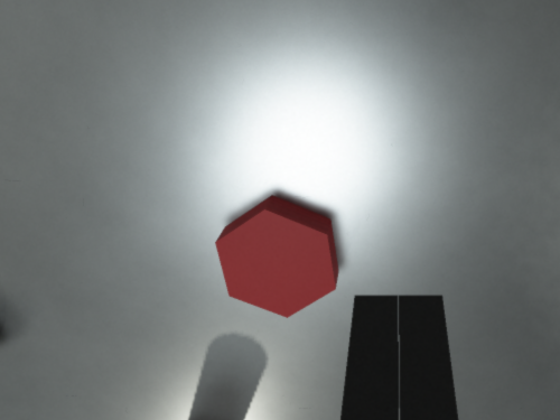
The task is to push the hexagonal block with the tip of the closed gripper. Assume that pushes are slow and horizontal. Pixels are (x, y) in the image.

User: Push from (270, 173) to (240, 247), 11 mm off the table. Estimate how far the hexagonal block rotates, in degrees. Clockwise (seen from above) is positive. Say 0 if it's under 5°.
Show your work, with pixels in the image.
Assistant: In the image, it goes mostly down.
The center of mass is at (279, 257).
The push's line passes left of the center of mass.
Pushing down, left of the center of mass, turns it counterclockwise.
Answer: -35
